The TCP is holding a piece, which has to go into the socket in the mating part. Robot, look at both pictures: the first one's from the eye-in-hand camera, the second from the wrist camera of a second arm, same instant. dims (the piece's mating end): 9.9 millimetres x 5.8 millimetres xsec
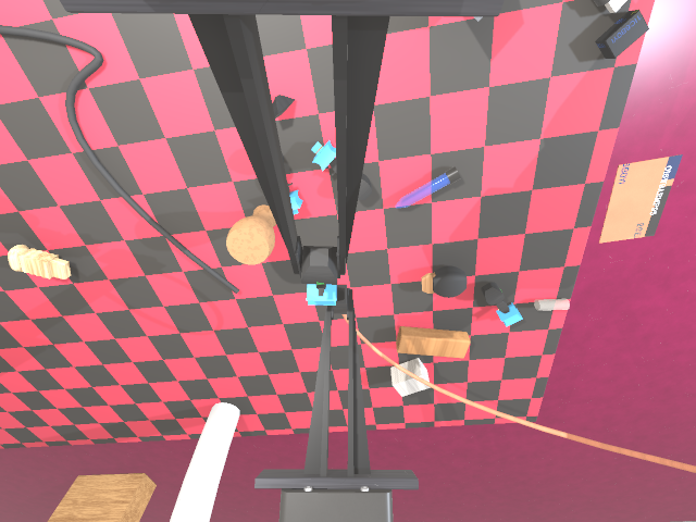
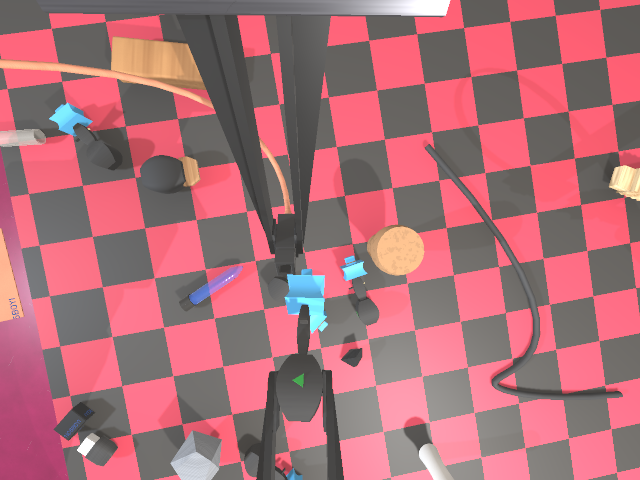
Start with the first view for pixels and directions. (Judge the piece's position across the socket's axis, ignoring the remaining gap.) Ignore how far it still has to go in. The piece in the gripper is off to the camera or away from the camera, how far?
Away from the camera, 2.9 mm.
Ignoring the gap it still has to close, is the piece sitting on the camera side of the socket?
No
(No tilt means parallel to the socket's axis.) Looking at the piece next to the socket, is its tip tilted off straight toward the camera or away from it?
Its tip is tilted off away from the camera.
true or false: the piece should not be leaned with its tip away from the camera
true
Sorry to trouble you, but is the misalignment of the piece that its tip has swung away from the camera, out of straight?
Yes
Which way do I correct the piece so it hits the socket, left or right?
right
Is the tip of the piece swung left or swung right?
It's swung left.
